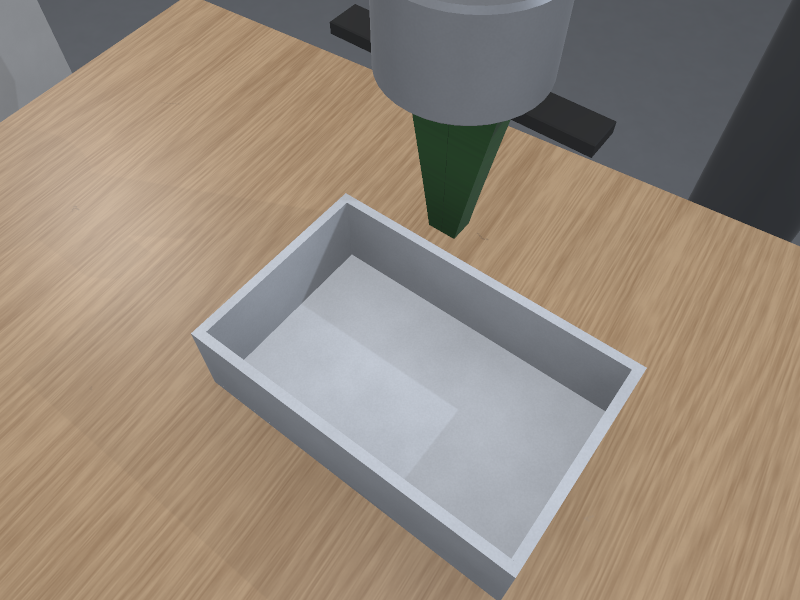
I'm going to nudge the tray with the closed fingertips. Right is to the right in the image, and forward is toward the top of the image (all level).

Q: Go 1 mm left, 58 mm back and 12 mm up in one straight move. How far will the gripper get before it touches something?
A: About 33 mm
